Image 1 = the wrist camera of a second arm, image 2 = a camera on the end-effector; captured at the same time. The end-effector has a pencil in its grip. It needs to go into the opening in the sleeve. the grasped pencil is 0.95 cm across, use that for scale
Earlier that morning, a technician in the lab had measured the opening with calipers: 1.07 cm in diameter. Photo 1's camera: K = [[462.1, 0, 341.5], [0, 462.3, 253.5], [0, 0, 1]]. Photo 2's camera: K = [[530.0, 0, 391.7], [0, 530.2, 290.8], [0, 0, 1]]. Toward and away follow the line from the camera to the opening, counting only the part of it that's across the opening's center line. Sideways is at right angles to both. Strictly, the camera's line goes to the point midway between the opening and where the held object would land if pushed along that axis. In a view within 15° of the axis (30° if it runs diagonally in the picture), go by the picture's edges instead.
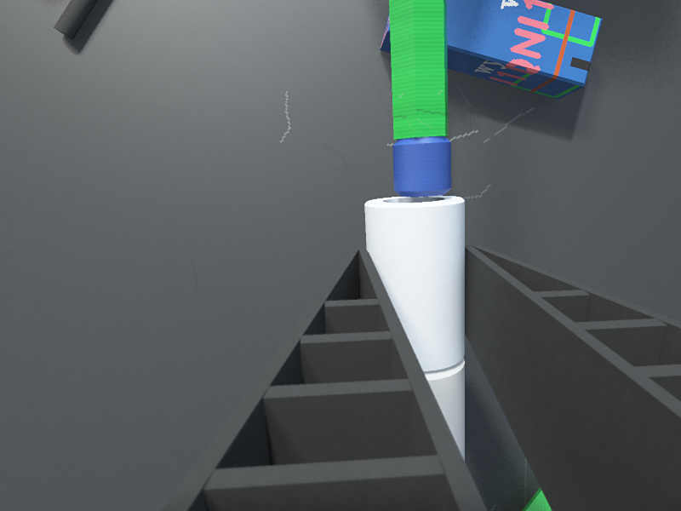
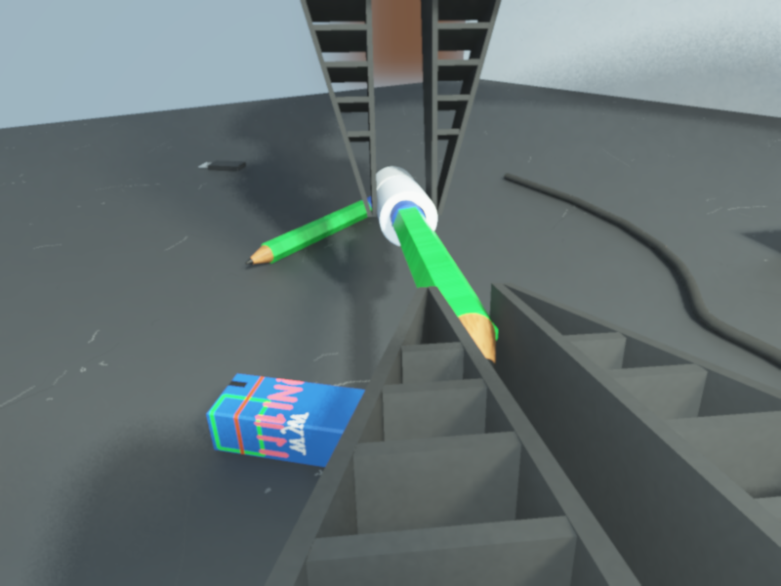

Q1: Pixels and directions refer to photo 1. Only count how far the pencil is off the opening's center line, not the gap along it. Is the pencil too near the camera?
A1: Yes

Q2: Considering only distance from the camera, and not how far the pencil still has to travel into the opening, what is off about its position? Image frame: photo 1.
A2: It is too close to the camera

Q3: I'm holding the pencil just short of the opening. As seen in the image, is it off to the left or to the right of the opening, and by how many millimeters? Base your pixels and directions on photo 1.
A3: To the right, 2 mm
